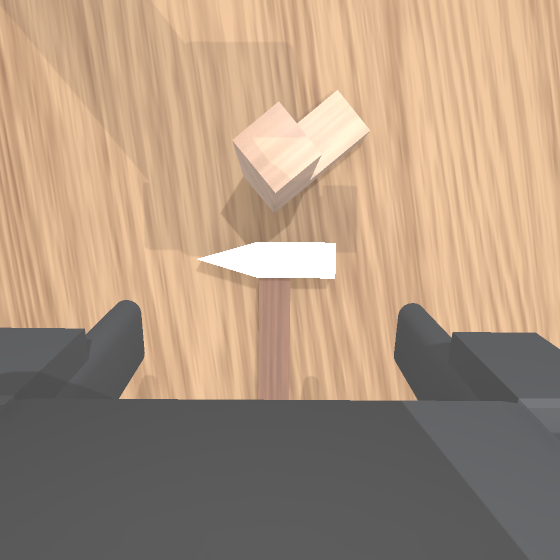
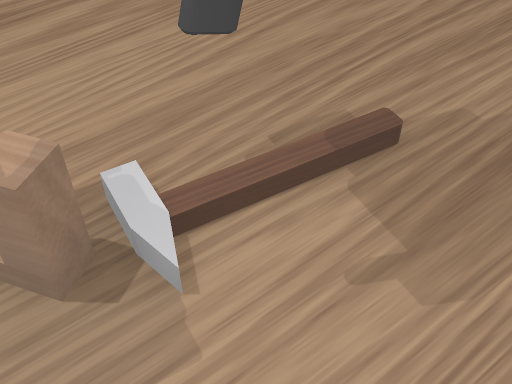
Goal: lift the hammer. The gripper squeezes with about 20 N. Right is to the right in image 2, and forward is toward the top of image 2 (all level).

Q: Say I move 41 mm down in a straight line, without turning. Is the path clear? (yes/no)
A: yes
